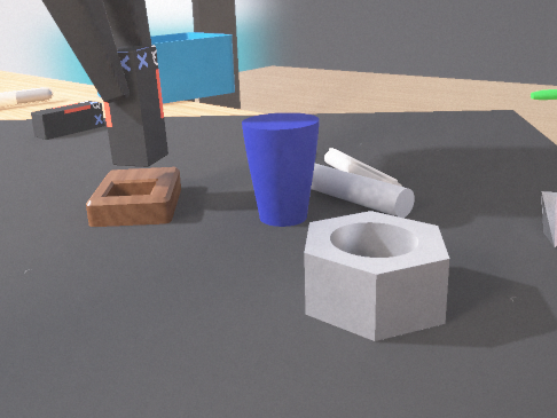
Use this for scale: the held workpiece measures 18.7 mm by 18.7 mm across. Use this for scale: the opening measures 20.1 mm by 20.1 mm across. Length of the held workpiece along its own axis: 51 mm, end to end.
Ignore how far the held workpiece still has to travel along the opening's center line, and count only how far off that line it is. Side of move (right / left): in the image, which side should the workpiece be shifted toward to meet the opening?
Left
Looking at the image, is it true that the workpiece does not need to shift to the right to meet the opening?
Yes
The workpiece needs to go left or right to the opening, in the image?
Left
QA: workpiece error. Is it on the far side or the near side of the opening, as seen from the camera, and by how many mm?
Far side, 6.9 mm
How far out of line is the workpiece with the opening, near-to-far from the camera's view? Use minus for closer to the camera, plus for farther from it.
+6.9 mm
